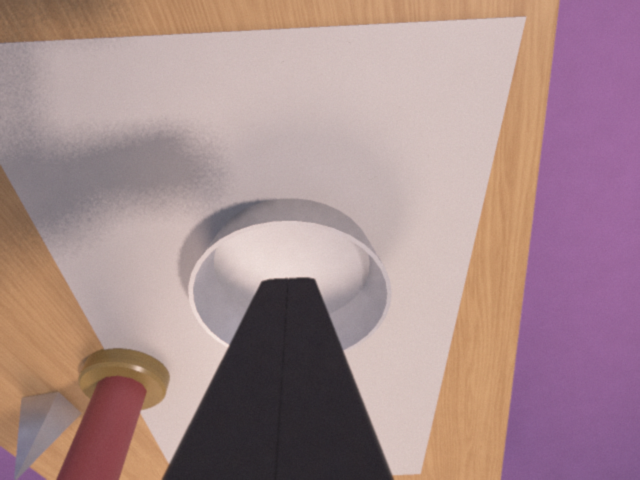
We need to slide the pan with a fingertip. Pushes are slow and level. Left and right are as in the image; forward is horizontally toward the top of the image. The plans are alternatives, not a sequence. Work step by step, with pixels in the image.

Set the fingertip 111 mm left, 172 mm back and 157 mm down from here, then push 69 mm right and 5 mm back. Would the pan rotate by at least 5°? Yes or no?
Center of mass: (291, 283)
Path: (168, 302) to (253, 305)
Looking along the push, its line passes 3 mm right of the center of mass.
That leaves almost no lever to turn it.
Answer: No

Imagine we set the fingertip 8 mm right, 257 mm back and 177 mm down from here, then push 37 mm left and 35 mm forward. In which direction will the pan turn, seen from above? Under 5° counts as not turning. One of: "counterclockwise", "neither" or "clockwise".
Center of mass: (291, 283)
Path: (314, 346) to (274, 323)
Looking along the push, its line passes 45 mm left of the center of mass.
Pushing on the left turns it clockwise.
Answer: clockwise
